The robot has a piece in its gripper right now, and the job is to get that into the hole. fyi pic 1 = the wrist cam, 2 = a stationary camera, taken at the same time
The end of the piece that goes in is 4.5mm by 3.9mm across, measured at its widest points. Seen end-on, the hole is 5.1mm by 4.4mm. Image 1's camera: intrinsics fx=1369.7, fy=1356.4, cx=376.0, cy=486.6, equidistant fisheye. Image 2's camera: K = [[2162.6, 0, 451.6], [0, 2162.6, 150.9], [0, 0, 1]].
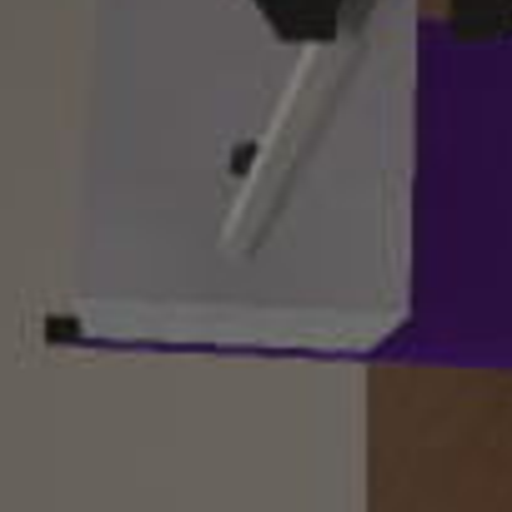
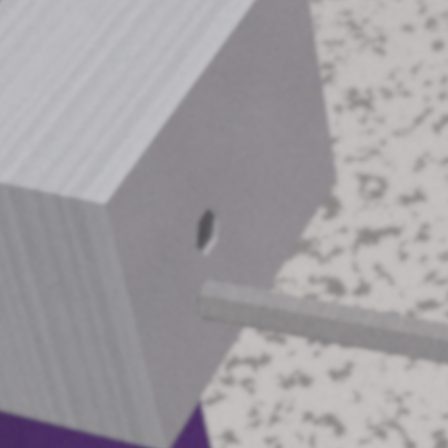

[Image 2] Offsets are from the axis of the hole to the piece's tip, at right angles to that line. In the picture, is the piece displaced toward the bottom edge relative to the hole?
Yes

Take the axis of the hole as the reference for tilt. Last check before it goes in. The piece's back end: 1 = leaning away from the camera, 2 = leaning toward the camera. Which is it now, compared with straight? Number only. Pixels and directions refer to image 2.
1

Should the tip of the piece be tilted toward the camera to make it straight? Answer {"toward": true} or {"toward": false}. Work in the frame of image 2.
{"toward": false}

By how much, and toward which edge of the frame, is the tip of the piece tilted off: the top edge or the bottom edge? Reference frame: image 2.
2° toward the bottom edge

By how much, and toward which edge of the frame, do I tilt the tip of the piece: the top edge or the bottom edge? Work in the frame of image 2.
2° toward the top edge

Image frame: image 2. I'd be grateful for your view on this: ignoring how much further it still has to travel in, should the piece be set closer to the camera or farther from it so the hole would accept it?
farther

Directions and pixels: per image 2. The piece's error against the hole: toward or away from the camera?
Toward
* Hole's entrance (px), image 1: [250, 159]
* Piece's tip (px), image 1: [239, 244]
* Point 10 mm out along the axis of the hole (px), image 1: [259, 133]
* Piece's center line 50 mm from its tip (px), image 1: [346, 31]
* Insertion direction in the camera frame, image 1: [-0.17, 0.04, 0.98]
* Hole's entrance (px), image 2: [208, 230]
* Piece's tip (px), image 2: [202, 298]
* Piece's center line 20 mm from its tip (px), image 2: [382, 332]
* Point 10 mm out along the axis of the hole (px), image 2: [289, 247]
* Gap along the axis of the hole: 5 mm
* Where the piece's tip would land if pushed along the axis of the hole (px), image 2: [161, 289]
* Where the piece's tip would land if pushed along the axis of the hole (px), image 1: [236, 254]

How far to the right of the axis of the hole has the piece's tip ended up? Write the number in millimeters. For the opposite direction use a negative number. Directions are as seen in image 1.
-1

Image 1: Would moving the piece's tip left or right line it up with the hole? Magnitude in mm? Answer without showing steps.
Right, 1 mm

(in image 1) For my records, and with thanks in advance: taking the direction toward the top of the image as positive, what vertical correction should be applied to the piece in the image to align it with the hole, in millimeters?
+11 mm

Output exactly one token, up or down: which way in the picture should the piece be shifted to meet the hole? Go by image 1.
up
